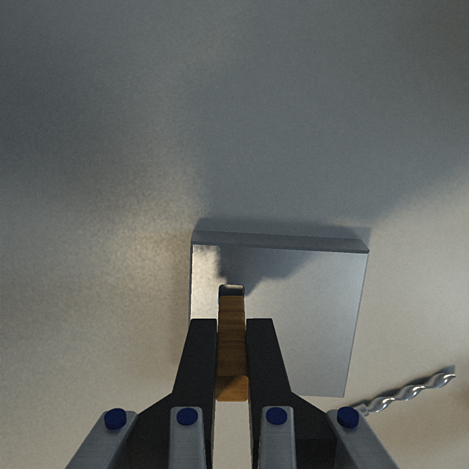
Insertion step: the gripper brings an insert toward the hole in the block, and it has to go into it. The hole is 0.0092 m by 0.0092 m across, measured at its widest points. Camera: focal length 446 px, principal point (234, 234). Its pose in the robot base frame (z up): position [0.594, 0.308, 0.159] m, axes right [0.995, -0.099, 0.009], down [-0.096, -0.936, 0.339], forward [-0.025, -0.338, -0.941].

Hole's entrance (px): (231, 296)
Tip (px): (231, 306)
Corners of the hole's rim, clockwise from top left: (219, 284), (244, 285), (242, 308), (218, 306)
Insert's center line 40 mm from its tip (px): (231, 387)
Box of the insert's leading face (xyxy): [218, 295, 244, 317]
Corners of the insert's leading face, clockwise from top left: (218, 295), (244, 295), (243, 317), (219, 317)
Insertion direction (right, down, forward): [-0.01, -0.34, 0.94]
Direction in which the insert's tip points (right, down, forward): [-0.01, -0.39, 0.92]
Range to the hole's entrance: 16.6 cm
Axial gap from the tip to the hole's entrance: 9.3 mm
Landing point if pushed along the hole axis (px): (231, 294)
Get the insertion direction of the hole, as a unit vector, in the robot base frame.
[0.00, 0.00, -1.00]
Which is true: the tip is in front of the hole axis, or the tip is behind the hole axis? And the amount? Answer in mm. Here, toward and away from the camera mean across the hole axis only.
In front, 0.9 mm
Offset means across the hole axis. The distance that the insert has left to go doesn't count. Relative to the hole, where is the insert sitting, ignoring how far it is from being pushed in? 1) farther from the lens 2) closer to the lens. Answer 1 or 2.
2
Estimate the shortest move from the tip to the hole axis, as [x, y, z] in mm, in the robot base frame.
[-0.2, -0.9, 0.0]
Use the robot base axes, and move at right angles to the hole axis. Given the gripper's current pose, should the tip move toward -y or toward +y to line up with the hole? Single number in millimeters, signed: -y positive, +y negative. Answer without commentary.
0.9
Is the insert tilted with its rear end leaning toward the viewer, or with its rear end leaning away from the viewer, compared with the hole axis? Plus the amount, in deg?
Away, 3°
